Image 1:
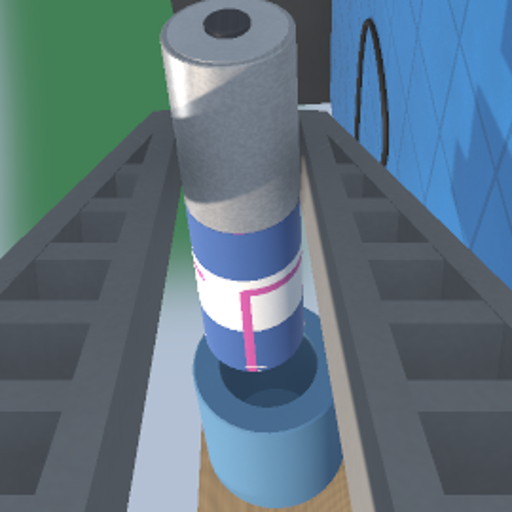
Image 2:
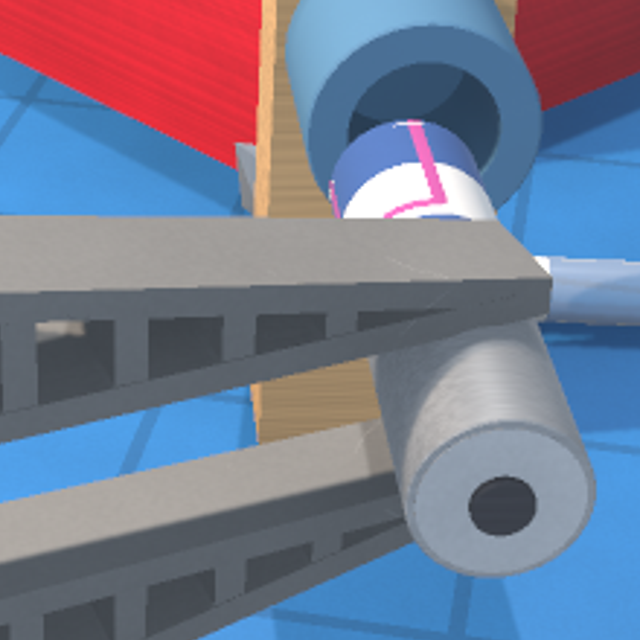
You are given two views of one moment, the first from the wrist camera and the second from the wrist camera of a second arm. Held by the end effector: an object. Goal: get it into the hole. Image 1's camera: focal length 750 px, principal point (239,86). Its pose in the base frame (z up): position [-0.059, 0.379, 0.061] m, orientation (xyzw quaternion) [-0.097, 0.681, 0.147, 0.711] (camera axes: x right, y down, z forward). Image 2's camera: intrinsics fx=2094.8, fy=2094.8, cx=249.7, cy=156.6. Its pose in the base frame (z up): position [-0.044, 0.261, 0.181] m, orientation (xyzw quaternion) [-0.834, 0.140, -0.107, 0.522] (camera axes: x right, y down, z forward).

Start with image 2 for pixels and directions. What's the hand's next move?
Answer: Move the object 4.6 mm to the right and 3.4 mm away from the viewer. Then push it straight in.
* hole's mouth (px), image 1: (268,361)
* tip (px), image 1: (254,328)
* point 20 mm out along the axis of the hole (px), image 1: (261,298)
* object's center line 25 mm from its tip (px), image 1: (246,234)
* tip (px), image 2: (403,186)
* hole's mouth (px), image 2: (424,133)
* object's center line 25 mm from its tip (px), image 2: (435,289)
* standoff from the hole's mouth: 18.5 mm
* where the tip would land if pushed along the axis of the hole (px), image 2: (383,122)
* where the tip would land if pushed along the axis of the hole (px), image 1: (261,386)

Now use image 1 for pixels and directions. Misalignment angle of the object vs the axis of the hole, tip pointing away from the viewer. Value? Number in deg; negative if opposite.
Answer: 0
